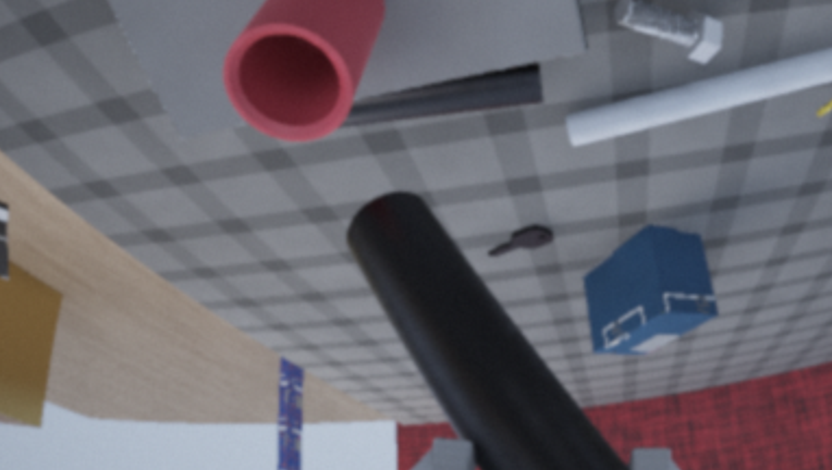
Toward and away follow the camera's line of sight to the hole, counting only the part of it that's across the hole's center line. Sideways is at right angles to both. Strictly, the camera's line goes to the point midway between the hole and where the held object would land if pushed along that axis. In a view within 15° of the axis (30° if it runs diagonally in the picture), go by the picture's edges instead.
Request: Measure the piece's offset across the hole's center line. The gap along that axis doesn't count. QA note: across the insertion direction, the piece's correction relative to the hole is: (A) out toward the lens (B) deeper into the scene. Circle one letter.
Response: A

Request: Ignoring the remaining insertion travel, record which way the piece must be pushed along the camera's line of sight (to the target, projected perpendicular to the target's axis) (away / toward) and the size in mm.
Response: Toward, 17.2 mm

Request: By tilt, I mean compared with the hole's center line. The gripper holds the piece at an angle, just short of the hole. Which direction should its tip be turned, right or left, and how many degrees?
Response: Right, 28 degrees

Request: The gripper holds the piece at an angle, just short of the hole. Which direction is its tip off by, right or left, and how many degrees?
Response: Left, 28 degrees

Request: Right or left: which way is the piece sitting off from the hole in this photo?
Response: right

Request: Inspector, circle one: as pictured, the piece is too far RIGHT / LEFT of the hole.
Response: Right
